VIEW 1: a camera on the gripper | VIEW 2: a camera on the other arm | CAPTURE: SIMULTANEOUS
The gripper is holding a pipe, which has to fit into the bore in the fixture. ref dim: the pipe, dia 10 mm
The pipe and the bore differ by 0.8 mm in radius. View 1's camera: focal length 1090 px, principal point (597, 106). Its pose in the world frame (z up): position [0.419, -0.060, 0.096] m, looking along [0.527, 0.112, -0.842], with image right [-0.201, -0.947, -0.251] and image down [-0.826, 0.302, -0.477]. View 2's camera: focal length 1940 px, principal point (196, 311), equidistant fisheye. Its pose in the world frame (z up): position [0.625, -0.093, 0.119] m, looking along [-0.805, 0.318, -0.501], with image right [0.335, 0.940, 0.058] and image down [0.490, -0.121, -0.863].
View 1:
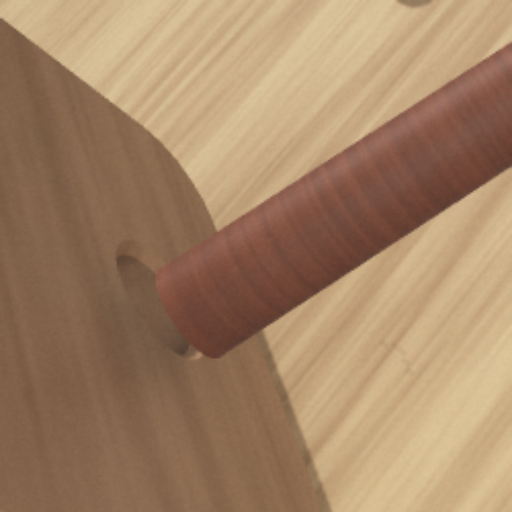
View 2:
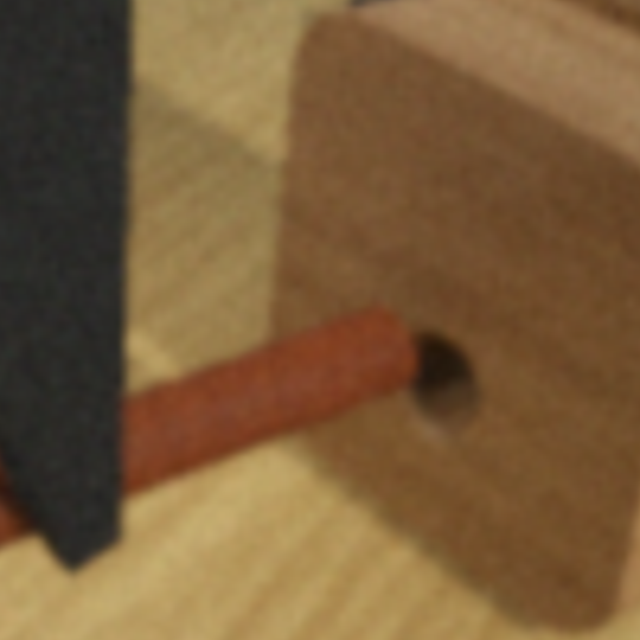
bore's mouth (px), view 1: (162, 298)
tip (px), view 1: (190, 312)
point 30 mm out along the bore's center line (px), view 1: (422, 135)
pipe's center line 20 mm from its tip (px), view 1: (372, 194)
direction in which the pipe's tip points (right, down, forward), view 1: [-0.84, 0.55, -0.06]
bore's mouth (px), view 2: (437, 387)
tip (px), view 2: (383, 349)
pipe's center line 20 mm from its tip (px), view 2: (242, 403)
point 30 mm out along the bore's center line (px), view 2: (220, 471)
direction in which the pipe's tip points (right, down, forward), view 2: [0.79, -0.27, 0.55]
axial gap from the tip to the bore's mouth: 3.6 mm
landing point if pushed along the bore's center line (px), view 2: (407, 340)
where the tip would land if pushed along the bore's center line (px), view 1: (157, 333)
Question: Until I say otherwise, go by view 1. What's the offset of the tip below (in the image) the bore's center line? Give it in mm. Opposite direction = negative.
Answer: 2.6
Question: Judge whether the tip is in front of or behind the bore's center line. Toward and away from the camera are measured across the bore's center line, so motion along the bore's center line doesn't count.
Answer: in front
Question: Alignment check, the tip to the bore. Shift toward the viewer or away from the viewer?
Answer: away
